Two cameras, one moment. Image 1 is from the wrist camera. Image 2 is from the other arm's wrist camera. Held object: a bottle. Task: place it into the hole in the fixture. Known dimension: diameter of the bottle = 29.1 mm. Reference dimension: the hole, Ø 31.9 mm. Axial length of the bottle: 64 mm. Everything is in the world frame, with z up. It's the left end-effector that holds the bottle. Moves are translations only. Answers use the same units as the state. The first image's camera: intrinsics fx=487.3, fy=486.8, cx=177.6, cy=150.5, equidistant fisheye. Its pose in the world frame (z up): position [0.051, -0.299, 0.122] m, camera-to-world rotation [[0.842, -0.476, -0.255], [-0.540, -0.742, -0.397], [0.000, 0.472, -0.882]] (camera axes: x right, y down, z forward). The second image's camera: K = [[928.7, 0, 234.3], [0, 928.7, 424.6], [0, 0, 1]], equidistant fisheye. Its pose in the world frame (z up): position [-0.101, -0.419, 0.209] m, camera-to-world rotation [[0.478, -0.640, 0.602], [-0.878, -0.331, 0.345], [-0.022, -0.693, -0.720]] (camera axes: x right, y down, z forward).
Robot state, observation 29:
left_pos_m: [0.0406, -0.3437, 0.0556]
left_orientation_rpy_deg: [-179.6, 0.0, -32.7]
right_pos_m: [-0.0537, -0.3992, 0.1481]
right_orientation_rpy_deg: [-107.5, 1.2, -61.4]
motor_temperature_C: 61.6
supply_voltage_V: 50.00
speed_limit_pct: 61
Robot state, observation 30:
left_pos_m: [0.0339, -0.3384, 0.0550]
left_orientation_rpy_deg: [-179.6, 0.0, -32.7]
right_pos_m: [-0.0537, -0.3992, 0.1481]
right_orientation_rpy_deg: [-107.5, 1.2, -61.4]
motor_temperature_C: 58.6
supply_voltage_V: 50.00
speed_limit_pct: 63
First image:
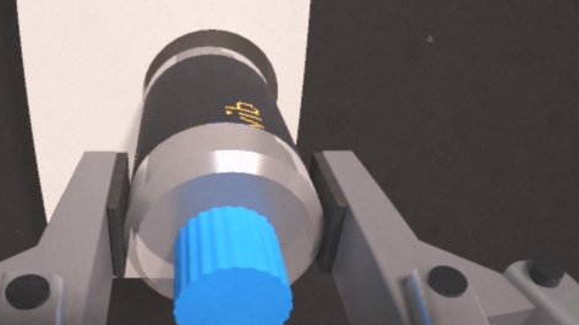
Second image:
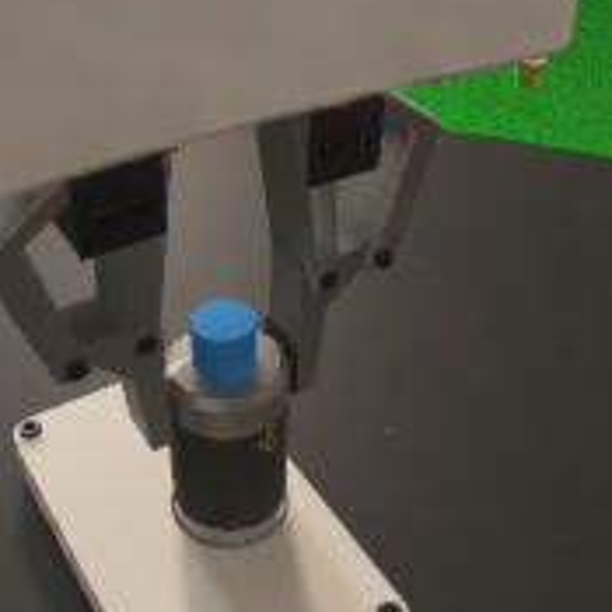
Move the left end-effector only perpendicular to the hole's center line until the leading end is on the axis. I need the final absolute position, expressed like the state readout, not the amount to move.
[0.0356, -0.3373, 0.0550]
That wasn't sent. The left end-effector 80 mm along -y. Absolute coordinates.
[0.0339, -0.4184, 0.0550]
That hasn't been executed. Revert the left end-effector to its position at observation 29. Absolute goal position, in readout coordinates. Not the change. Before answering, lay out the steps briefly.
Now at [0.0339, -0.3384, 0.0550]
Move by [0.0067, -0.0053, 0.0006]
x: 0.0339 + 0.0067 = 0.0406
y: -0.3384 - 0.0053 = -0.3437
z: 0.0550 + 0.0006 = 0.0556
Answer: [0.0406, -0.3437, 0.0556]
